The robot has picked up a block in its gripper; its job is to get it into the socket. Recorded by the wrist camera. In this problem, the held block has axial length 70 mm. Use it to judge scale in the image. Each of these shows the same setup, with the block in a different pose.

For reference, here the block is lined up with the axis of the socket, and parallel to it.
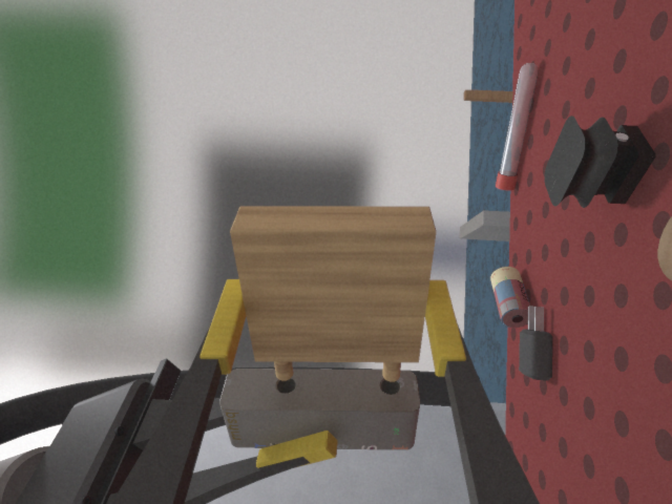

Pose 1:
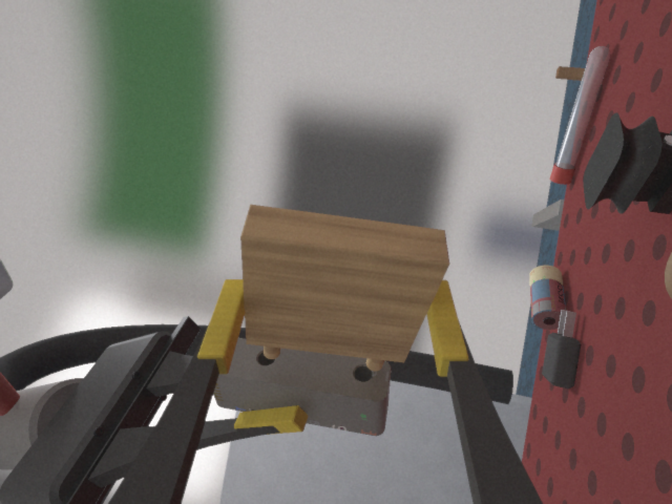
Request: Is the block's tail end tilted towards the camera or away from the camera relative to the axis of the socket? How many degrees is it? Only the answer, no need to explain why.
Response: towards, 8°
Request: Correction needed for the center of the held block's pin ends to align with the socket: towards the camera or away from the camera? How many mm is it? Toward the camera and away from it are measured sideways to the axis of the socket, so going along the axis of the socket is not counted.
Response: away, 1.8 mm
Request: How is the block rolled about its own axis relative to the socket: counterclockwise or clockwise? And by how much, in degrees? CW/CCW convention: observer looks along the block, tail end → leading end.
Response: counterclockwise, 9°
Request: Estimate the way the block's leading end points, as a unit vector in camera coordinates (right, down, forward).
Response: [-0.12, 0.68, 0.73]
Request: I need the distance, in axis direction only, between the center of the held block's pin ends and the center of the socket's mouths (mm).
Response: 6.1 mm

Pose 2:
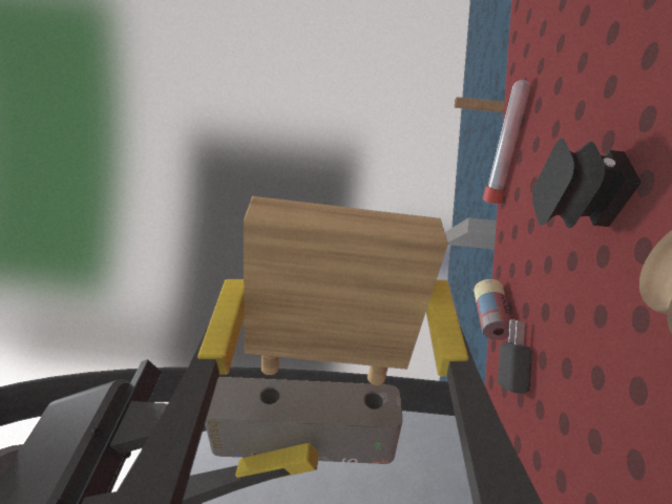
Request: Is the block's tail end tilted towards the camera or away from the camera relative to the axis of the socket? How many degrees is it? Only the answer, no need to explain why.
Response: 0°
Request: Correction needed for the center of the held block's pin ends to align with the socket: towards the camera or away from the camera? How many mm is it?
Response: towards, 2.7 mm
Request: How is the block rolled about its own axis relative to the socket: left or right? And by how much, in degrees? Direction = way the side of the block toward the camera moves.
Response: 0°
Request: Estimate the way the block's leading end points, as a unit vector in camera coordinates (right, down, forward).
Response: [-0.12, 0.80, 0.59]
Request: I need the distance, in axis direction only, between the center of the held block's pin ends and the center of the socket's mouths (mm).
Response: 10.7 mm

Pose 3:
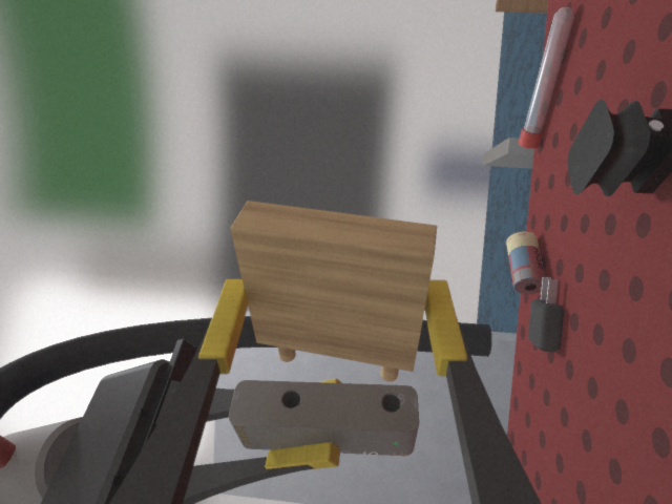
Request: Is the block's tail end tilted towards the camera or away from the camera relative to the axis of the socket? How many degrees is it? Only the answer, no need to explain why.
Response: away, 3°
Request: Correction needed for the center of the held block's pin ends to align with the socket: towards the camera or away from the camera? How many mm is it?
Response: towards, 7.0 mm
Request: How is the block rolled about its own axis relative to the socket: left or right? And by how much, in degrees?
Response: left, 9°
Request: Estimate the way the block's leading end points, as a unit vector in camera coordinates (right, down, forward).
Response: [0.01, 0.73, 0.68]
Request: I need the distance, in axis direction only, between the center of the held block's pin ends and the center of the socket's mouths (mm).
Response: 15.7 mm

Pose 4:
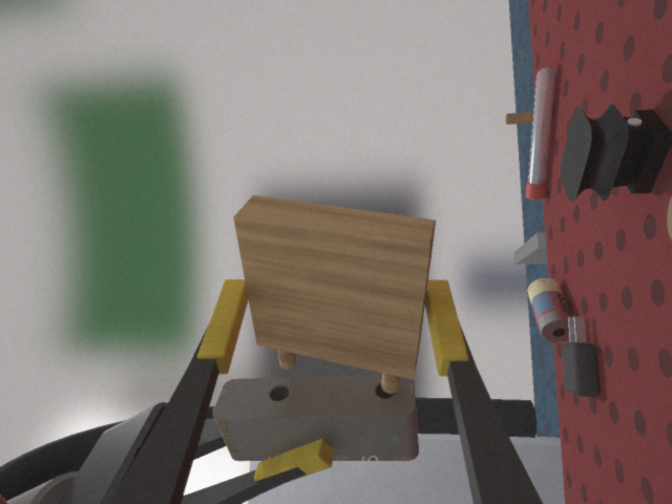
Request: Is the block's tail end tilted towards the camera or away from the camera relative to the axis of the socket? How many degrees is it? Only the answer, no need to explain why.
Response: towards, 6°
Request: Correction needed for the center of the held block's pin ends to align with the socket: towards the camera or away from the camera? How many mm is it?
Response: towards, 3.9 mm
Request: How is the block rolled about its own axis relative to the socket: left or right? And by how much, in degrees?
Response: left, 12°
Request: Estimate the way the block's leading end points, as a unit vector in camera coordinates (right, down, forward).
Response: [0.02, 0.81, 0.59]
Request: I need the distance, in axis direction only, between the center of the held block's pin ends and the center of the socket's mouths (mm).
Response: 3.4 mm

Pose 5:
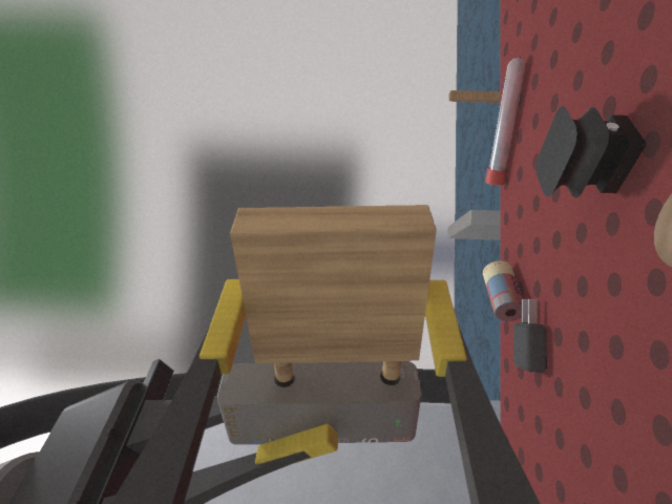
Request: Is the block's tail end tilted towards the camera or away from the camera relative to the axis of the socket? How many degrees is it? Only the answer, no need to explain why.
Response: 0°
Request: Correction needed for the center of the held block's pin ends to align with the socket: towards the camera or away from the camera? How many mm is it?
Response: 0.0 mm
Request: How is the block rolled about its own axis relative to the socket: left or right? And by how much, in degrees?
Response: 0°
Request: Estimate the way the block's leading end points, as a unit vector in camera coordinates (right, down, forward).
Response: [0.02, 0.81, 0.59]
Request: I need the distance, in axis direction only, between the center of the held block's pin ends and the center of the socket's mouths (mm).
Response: 1.5 mm

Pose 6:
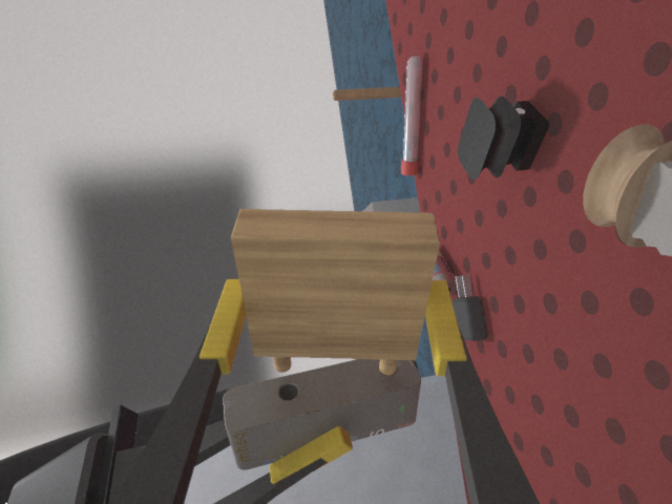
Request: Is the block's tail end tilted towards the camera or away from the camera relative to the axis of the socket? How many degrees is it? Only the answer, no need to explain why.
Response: towards, 6°
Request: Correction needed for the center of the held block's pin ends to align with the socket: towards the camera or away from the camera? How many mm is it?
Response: towards, 1.8 mm
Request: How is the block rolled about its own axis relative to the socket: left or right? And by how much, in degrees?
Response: left, 17°
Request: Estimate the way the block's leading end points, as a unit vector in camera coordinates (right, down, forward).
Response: [-0.01, 0.75, 0.66]
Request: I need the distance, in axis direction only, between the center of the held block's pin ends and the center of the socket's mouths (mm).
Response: 4.7 mm

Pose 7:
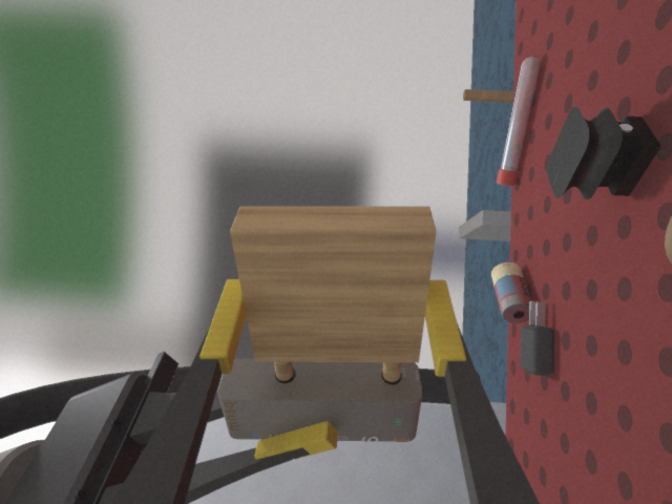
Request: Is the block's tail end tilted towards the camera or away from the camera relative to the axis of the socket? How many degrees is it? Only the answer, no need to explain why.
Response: 0°
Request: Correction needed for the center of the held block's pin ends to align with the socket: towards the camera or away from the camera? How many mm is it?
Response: away, 0.1 mm
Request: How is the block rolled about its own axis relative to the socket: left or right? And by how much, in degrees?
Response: 0°
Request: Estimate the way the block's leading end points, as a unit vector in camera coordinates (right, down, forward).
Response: [0.02, 0.81, 0.59]
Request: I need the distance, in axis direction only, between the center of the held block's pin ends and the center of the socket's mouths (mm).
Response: 0.2 mm
